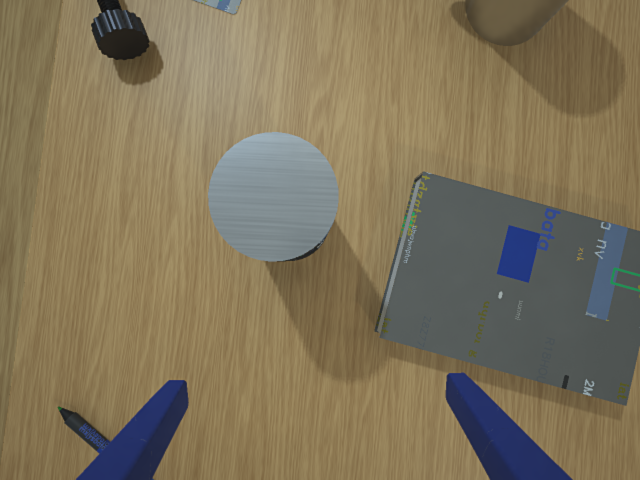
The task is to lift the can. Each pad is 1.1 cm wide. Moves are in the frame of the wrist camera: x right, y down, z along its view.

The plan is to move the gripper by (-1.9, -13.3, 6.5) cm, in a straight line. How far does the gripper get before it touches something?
All the way

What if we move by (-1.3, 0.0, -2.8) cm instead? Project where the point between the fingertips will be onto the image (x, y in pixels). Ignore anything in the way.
(269, 430)

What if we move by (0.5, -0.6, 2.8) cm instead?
(329, 347)

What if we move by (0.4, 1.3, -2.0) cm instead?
(329, 463)

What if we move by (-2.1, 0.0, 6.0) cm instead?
(275, 342)

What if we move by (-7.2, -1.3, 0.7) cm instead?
(119, 345)

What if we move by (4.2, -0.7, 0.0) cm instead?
(440, 369)

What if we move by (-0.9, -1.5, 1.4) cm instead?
(293, 335)
